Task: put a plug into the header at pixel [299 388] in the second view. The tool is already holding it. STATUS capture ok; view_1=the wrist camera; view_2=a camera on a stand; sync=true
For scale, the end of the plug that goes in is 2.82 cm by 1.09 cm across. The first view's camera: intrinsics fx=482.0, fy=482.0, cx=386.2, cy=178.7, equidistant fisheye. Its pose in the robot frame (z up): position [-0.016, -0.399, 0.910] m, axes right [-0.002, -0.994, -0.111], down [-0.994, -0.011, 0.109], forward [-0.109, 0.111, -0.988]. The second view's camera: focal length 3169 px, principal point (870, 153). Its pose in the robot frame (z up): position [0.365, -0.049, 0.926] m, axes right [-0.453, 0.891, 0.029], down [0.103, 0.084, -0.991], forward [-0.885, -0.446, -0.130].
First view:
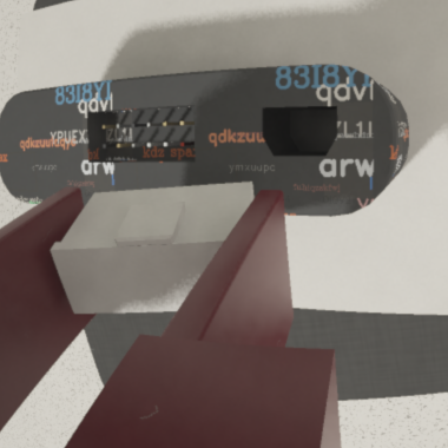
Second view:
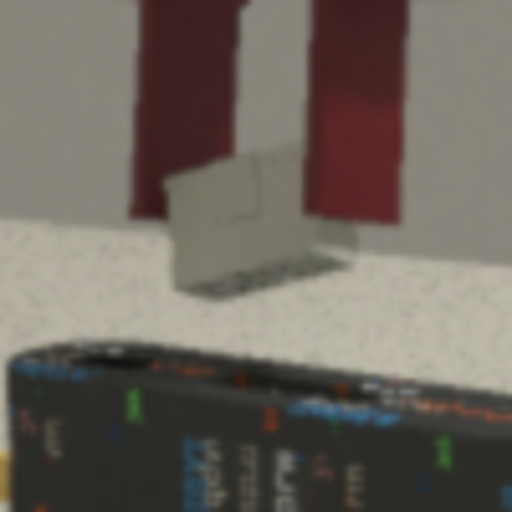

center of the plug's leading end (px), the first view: (175, 215)
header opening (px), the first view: (136, 135)
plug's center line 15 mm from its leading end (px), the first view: (158, 265)
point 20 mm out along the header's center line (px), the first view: (72, 139)
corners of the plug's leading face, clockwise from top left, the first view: (95, 192), (252, 180), (259, 237), (109, 246)
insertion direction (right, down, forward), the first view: [0.11, -0.11, 0.99]
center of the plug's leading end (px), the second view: (265, 279)
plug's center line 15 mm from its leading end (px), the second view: (261, 188)
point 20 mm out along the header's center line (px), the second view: (300, 257)
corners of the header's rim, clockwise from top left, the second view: (201, 383), (247, 371), (398, 392), (354, 405)
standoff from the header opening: 13 mm
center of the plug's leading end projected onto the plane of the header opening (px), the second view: (265, 360)
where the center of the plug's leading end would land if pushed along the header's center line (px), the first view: (209, 203)

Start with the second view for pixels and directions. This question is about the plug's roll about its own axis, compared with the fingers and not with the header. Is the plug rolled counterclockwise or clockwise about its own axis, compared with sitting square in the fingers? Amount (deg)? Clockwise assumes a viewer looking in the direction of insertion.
clockwise, 1°

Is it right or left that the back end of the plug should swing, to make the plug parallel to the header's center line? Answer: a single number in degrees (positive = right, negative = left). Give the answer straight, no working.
3

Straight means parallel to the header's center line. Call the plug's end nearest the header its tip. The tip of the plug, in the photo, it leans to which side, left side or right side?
right

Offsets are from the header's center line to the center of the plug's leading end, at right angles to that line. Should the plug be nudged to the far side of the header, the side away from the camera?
No

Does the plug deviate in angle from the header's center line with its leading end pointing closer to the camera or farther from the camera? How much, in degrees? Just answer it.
closer, 26°

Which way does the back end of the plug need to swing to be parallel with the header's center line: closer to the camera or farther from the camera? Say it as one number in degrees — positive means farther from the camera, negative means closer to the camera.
-26

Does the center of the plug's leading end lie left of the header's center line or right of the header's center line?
left

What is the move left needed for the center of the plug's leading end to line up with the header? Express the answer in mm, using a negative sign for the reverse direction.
-5

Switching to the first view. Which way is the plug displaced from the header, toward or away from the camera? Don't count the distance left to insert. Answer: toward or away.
toward

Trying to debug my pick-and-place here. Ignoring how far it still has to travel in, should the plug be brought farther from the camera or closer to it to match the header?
Farther
